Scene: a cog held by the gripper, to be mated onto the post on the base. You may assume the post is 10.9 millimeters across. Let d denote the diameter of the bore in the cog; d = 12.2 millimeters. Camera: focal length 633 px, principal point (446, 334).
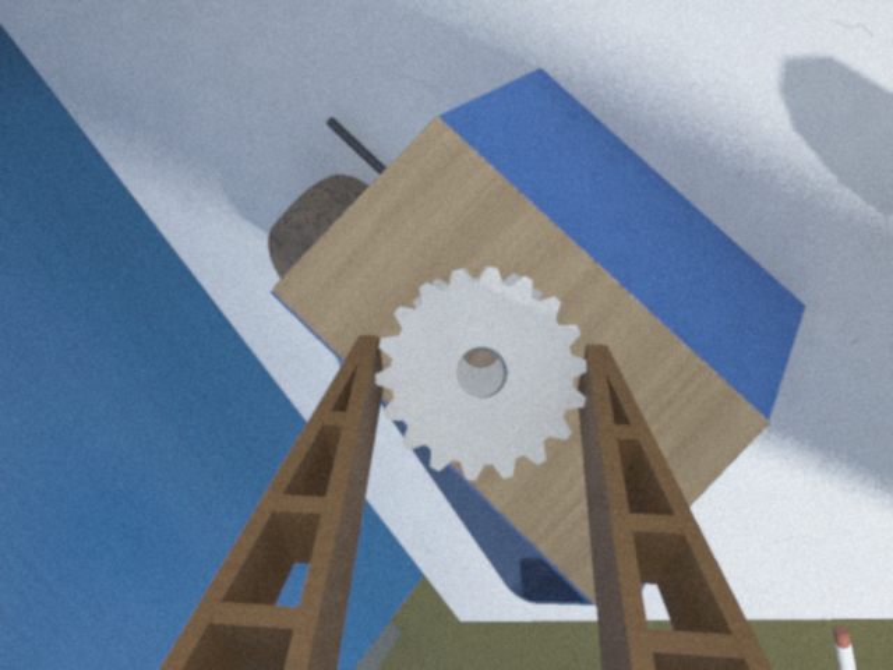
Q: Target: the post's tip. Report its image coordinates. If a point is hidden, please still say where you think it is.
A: (480, 345)
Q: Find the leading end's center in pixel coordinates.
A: (479, 373)
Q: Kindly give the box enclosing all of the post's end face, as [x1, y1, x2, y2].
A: [460, 325, 500, 365]
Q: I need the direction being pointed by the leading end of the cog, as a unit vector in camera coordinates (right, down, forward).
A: [0.01, 0.08, 1.00]
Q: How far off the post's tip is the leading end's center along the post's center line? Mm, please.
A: Can't tell exactly when looking along the axis: roughly 3 to 21 mm. A side view would help.
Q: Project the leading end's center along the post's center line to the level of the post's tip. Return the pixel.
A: (479, 373)
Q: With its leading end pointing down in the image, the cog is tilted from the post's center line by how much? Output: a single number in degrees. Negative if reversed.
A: 2
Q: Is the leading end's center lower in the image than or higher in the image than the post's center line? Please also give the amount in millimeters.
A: Lower, 7.5 mm
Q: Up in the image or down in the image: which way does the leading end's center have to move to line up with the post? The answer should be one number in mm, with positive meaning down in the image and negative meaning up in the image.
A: -7.5
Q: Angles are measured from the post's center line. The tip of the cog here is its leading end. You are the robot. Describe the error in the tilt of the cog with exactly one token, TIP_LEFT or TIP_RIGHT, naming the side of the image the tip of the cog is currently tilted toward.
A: TIP_LEFT
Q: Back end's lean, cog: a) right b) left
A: a
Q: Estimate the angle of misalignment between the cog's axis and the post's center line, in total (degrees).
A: 4°
